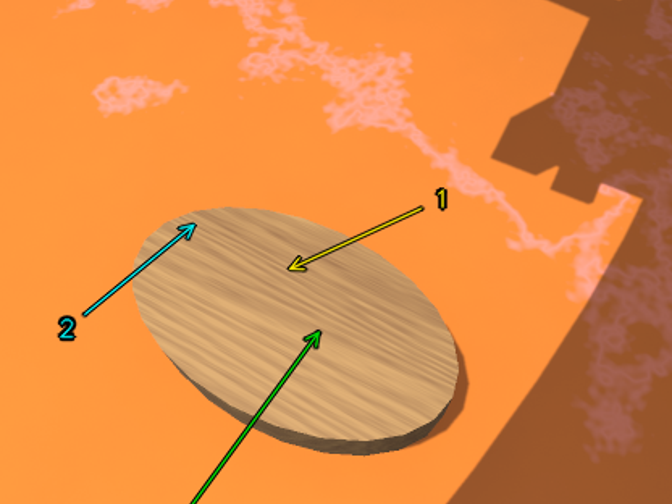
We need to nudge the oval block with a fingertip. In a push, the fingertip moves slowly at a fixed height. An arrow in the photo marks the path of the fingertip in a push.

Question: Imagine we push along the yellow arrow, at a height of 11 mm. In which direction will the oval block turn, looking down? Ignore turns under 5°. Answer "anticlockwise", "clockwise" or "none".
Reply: anticlockwise
